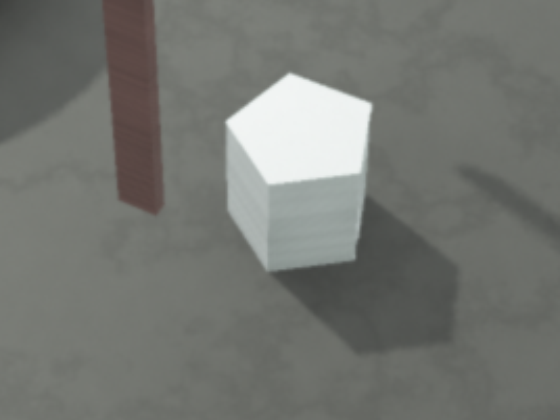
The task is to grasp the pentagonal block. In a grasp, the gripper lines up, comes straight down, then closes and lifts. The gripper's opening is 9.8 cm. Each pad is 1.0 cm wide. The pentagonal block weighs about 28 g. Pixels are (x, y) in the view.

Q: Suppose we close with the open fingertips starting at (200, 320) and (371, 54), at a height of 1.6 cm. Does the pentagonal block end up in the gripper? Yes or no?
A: Yes
